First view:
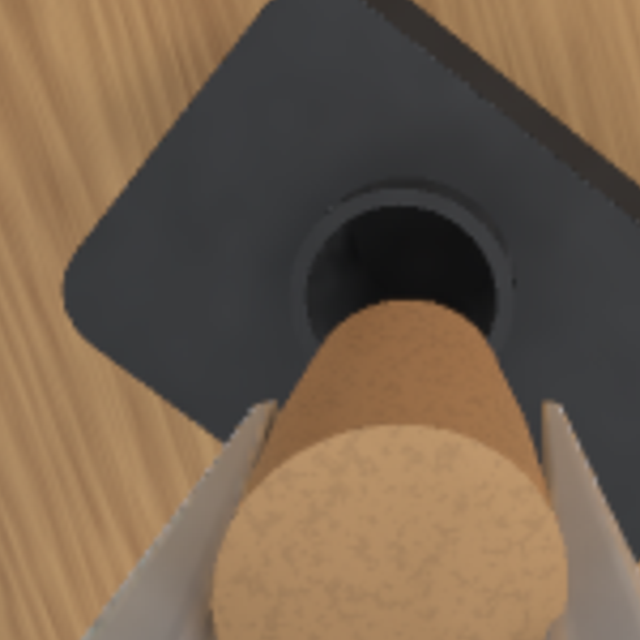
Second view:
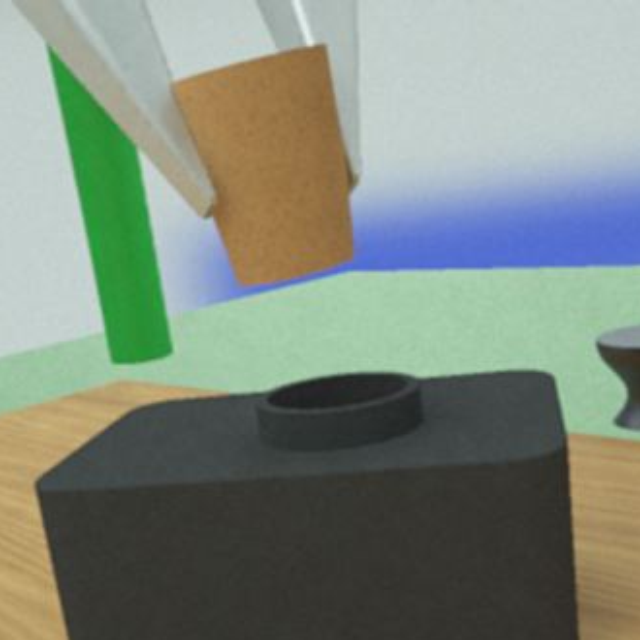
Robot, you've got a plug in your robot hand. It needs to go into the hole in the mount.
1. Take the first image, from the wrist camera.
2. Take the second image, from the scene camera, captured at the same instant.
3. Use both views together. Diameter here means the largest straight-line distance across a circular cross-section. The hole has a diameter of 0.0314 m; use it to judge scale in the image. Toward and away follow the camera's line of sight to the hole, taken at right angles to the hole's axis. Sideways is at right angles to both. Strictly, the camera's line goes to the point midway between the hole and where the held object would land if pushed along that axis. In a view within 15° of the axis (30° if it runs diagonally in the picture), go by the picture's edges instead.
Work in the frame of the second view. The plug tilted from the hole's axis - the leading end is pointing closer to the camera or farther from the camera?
Farther
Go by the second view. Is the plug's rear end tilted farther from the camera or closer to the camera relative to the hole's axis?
Closer
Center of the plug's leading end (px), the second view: (296, 268)
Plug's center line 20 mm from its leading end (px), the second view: (273, 174)
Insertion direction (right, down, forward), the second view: [0.13, 0.95, 0.29]
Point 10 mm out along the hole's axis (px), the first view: (392, 321)
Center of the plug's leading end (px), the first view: (404, 393)
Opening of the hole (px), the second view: (337, 390)
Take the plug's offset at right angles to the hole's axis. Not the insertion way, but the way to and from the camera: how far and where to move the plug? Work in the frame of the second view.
1.1 mm closer to the camera
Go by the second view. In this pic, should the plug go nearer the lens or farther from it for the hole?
Nearer
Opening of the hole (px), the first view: (401, 299)
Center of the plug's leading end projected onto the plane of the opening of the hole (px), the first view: (427, 320)
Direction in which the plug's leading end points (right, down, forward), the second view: [0.23, 0.92, 0.32]
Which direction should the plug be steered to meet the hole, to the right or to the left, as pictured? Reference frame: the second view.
It should be steered to the right.
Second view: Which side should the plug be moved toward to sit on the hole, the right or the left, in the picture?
right
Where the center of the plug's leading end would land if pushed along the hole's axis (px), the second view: (312, 392)
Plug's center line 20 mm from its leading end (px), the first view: (400, 469)
